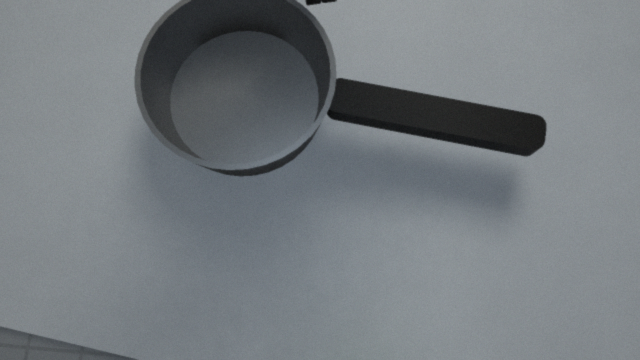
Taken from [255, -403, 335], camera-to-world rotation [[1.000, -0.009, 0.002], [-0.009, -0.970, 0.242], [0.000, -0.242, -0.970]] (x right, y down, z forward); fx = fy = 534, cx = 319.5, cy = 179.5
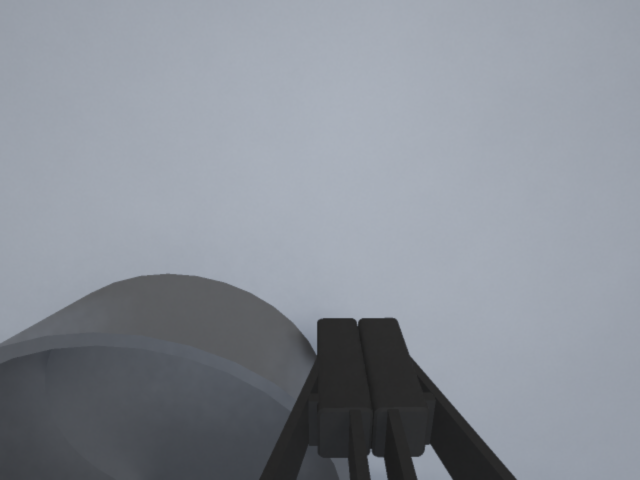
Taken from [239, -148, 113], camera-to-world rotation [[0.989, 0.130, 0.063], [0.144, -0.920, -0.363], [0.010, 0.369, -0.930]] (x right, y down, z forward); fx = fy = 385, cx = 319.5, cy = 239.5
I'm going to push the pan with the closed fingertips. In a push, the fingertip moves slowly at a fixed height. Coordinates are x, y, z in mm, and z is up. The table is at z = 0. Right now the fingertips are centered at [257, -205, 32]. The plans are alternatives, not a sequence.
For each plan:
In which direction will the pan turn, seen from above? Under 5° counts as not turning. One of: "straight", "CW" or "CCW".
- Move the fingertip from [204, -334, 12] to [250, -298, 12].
CCW
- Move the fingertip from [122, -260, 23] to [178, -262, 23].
straight
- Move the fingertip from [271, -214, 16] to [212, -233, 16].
CCW
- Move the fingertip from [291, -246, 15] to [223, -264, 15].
straight
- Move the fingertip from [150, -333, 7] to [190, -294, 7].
straight
